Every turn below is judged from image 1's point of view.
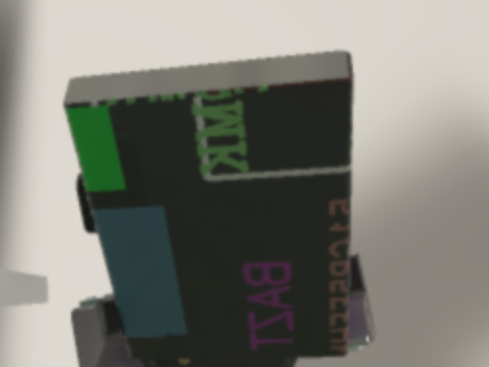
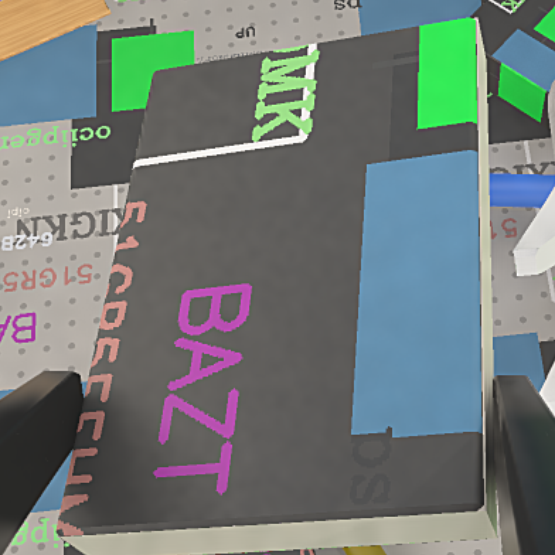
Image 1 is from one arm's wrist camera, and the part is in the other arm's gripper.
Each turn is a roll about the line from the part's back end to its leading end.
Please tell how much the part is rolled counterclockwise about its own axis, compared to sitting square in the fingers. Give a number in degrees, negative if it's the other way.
-11
